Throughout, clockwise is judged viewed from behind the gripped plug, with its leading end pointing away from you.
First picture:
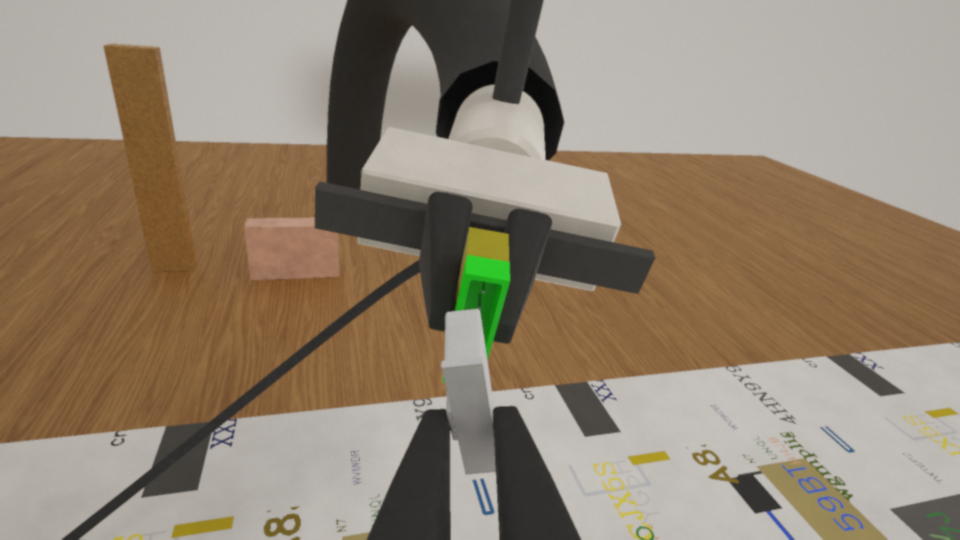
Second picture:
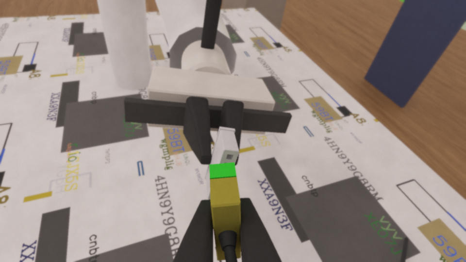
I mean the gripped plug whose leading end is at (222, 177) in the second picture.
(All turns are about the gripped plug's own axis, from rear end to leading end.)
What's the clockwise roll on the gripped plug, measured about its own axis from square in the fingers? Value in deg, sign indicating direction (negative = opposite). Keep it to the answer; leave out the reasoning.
-5

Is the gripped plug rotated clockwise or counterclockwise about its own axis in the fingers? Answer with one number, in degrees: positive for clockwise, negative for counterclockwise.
-5

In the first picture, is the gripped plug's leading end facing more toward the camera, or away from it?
away
